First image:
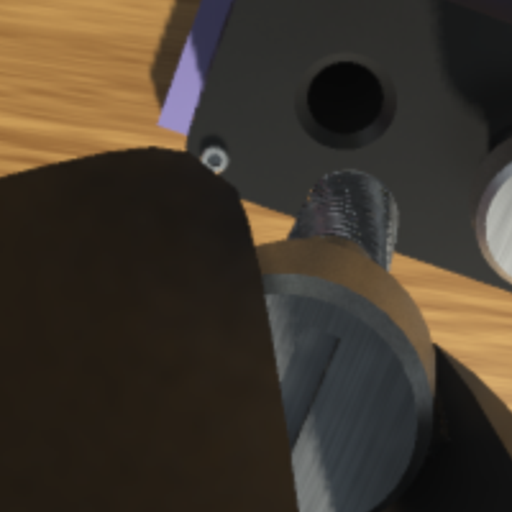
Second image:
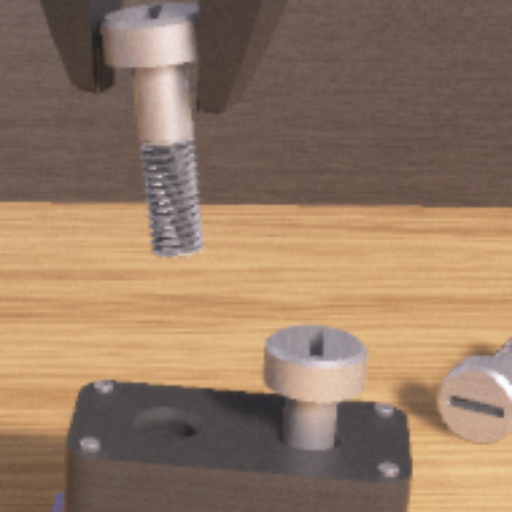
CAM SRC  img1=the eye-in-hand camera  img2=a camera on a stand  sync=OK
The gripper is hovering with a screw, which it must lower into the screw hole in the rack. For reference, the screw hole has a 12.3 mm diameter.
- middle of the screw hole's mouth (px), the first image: (345, 102)
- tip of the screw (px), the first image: (351, 213)
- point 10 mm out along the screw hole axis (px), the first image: (347, 122)
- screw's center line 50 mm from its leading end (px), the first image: (292, 400)
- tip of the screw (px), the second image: (178, 250)
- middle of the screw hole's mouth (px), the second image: (168, 422)
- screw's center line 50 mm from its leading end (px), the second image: (154, 24)
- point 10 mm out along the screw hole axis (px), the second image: (171, 382)
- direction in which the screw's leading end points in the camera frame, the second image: [0.10, 0.95, 0.29]
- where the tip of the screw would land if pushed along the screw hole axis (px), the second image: (166, 424)
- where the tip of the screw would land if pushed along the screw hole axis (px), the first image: (341, 106)
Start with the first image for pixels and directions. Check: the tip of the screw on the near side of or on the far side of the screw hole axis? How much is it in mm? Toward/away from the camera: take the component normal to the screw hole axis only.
far side, 0.7 mm
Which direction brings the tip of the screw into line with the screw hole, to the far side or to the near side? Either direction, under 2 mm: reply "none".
none
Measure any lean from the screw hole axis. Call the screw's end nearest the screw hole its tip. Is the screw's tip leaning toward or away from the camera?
It's leaning away from the camera.
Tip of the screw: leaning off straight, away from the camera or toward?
Away
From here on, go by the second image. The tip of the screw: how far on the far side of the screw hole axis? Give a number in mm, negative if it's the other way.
-0.9
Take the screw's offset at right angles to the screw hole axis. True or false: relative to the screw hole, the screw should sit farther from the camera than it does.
True
